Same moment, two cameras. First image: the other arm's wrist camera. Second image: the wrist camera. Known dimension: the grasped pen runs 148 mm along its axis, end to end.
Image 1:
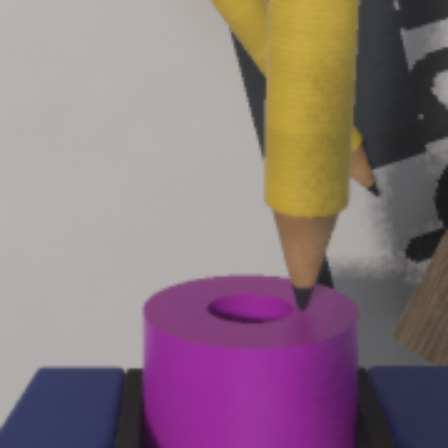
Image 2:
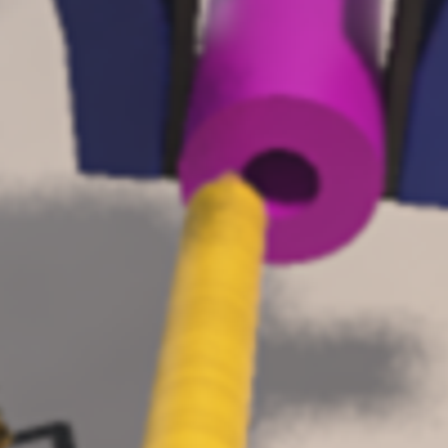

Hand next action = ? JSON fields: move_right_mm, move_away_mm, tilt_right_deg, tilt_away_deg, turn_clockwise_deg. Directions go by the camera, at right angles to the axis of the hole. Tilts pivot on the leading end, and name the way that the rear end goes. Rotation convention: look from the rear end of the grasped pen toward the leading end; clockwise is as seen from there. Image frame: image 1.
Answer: {"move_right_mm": -5.1, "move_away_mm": 0.4, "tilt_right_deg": -1, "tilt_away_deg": 10, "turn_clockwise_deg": 0}
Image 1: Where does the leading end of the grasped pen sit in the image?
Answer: (302, 308)
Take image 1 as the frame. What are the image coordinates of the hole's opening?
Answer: (250, 308)
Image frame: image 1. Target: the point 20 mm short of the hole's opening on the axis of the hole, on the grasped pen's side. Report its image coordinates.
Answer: (251, 110)
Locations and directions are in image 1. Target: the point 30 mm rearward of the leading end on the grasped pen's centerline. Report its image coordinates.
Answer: (312, 12)
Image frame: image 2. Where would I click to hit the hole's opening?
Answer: (279, 182)
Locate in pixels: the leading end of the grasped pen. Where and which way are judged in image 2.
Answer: (231, 173)
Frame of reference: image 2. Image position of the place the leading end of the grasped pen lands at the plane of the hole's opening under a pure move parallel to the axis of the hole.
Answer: (231, 172)
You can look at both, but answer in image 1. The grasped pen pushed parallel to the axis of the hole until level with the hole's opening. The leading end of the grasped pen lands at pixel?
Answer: (302, 310)
